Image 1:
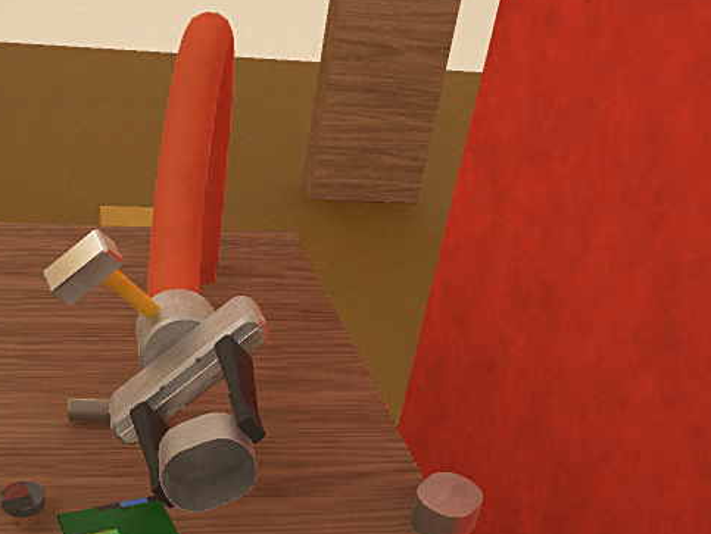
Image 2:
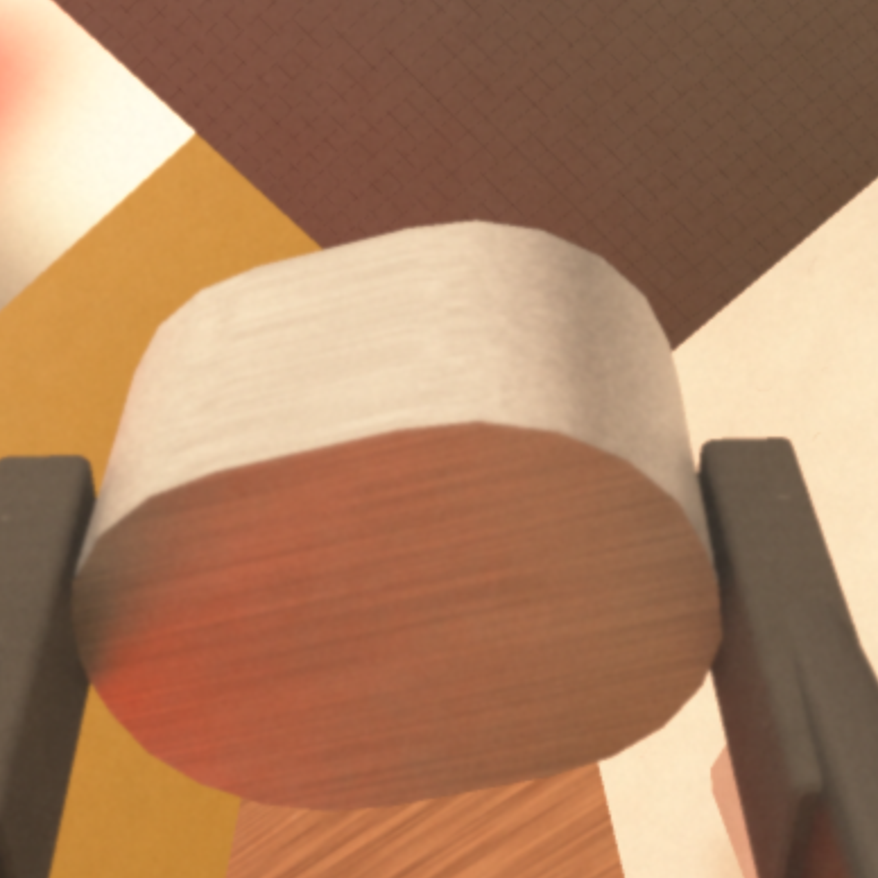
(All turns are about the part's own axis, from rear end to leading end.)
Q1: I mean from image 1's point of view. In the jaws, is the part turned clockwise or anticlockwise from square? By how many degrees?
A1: 17° clockwise

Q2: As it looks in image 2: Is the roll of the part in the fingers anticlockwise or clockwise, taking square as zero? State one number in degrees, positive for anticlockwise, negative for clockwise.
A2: 17

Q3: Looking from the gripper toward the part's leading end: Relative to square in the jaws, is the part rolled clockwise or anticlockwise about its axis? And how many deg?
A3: 17° anticlockwise

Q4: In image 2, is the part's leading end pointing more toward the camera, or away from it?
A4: away

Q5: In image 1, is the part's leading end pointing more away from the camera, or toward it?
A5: toward

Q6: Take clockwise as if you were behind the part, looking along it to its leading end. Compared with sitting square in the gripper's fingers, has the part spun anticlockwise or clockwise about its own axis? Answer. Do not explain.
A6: anticlockwise
